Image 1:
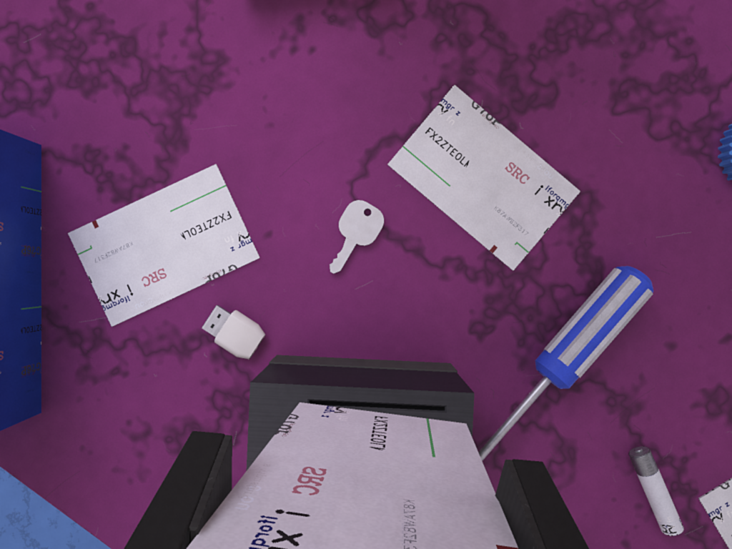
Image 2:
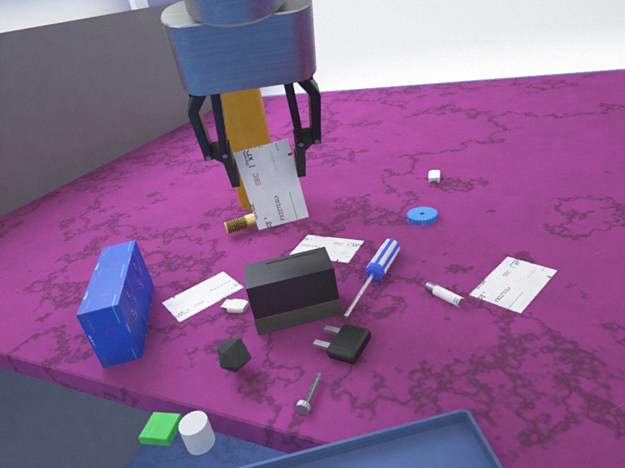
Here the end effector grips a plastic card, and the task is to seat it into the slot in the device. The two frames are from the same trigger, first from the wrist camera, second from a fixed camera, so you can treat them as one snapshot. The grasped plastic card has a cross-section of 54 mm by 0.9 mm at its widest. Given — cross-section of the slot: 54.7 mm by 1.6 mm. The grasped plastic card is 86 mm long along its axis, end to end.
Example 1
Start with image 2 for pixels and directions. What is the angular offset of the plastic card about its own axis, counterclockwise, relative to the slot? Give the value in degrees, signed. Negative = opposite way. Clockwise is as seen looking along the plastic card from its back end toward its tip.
-3

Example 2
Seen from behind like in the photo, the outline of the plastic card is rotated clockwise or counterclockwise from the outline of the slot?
clockwise

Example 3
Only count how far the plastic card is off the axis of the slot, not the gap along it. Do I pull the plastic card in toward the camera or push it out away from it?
Pull it in toward the camera, 8.2 mm.

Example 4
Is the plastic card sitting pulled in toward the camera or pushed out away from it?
Pushed out away from the camera, 8.2 mm.

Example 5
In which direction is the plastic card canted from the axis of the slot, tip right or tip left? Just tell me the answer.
Right

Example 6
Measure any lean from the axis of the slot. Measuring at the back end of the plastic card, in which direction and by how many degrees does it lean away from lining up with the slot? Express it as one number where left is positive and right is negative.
+4°
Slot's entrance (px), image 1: x=376, y=406
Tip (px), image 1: x=381, y=414
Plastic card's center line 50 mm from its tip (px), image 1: x=372, y=481
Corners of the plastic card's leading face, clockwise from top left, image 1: x=304, y=402, x=461, y=422, x=461, y=425, x=303, y=405
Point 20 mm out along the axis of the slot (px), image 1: x=377, y=421
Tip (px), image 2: x=283, y=223
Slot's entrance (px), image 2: x=291, y=257
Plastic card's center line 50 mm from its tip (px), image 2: x=270, y=180
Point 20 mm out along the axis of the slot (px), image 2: x=287, y=241
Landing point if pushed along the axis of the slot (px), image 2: x=290, y=253
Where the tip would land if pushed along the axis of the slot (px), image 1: x=379, y=385
